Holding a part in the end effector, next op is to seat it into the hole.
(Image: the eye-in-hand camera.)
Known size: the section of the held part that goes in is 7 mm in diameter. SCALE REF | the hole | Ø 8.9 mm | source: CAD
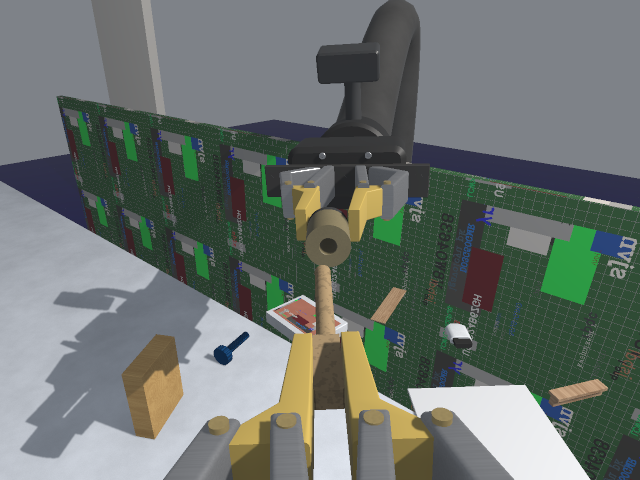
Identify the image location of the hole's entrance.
(328, 246)
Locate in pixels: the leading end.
(322, 271)
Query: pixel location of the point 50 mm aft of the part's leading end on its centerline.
(326, 348)
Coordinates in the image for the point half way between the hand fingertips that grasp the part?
(327, 357)
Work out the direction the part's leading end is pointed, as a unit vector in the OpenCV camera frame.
[-0.02, -0.48, 0.88]
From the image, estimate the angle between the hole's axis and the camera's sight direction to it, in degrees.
23°
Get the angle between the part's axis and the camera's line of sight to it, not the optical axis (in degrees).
32°
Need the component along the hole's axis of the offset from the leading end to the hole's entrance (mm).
28.9 mm
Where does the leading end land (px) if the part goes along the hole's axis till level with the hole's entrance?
(323, 245)
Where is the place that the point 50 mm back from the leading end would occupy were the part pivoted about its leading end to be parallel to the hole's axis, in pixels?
(320, 337)
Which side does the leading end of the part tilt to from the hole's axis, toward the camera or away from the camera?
toward
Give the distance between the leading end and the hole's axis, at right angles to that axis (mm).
2.6 mm
